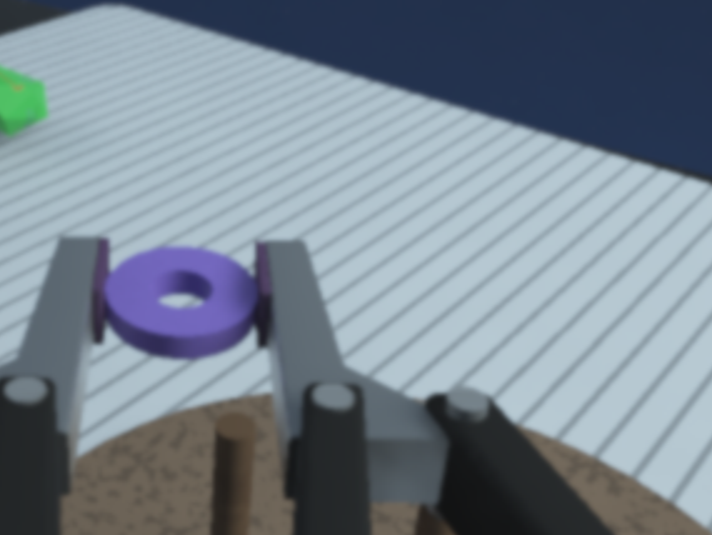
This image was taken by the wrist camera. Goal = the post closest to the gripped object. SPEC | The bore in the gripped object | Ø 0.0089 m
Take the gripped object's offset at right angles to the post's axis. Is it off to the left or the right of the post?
left

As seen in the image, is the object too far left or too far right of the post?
Too far left

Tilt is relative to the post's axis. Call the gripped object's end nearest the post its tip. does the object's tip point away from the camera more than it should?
yes

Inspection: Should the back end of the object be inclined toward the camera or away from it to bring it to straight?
The back end should be inclined 3° away from the camera.

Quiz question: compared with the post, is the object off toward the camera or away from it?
Toward it

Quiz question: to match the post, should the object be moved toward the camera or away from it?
Away from it
